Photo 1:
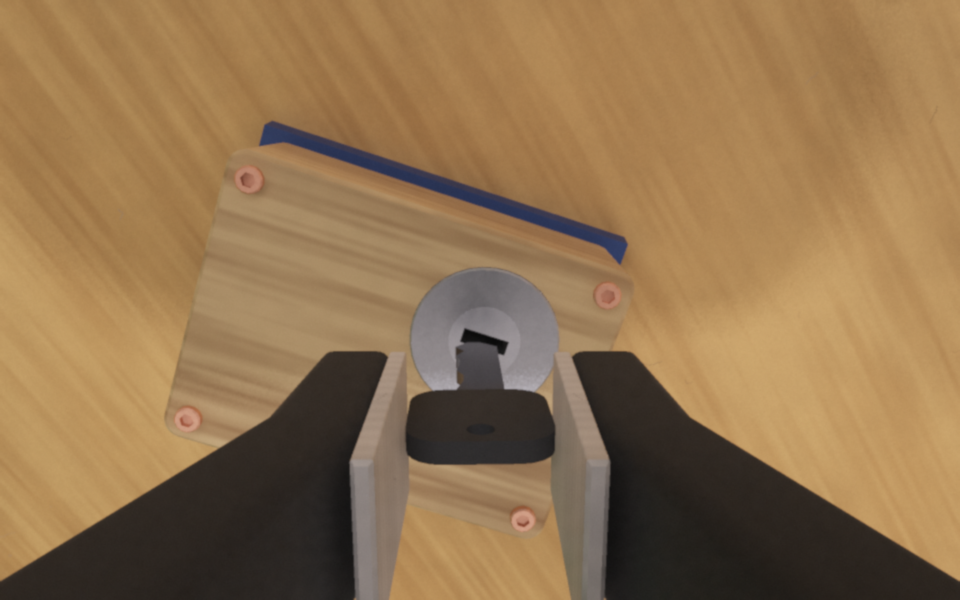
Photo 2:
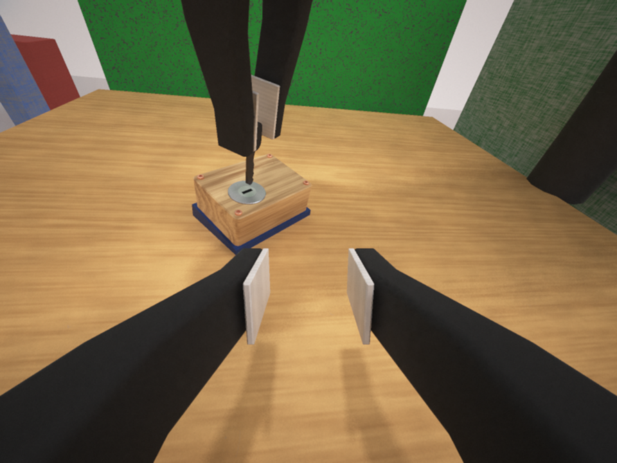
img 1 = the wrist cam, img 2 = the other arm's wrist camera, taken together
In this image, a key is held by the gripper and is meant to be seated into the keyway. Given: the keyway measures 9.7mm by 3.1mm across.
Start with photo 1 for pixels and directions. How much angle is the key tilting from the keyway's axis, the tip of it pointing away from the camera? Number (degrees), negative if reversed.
1
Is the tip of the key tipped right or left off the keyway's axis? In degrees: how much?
2° left
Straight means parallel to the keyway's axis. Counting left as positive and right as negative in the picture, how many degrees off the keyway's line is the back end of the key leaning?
-2°
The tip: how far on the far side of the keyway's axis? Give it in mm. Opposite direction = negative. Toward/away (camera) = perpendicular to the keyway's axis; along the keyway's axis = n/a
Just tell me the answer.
-0.7
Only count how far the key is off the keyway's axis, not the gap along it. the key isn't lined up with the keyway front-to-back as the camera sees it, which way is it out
forward, toward the camera
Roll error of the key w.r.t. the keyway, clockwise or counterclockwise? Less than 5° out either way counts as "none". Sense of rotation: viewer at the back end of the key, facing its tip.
Counterclockwise
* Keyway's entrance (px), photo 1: [484, 341]
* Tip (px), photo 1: [473, 348]
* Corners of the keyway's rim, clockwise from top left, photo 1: [464, 327], [509, 341], [504, 355], [459, 341]
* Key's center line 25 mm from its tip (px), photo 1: [476, 390]
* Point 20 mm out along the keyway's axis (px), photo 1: [485, 374]
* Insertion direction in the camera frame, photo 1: [0.00, -0.24, 0.97]
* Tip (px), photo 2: [249, 183]
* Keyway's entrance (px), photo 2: [247, 191]
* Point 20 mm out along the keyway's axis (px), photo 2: [247, 170]
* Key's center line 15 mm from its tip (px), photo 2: [250, 168]
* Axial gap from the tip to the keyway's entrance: 6.8 mm
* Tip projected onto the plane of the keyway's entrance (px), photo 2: [249, 190]
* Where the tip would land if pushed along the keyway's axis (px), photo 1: [473, 338]
